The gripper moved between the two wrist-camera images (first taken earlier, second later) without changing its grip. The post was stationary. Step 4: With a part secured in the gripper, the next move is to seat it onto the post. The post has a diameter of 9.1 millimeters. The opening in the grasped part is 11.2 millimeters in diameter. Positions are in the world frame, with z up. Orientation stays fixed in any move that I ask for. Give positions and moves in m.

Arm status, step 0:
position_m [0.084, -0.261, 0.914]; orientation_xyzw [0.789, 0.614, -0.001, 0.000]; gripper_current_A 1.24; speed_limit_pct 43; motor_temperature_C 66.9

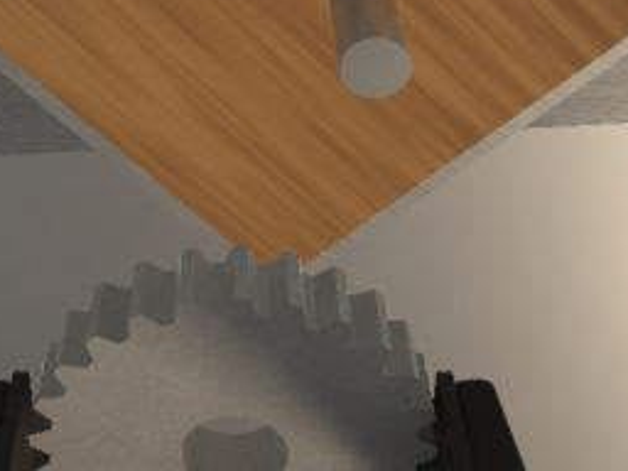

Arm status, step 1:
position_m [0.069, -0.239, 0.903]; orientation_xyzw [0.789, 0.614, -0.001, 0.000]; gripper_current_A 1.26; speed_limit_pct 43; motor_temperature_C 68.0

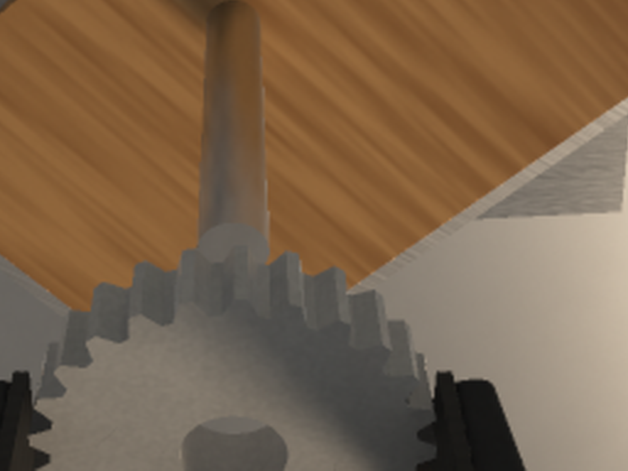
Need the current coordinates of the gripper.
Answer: [0.069, -0.239, 0.903]
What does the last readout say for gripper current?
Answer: 1.26 A
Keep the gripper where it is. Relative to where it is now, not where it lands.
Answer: [0.000, 0.000, 0.000]
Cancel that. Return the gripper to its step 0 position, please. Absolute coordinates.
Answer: [0.084, -0.261, 0.914]
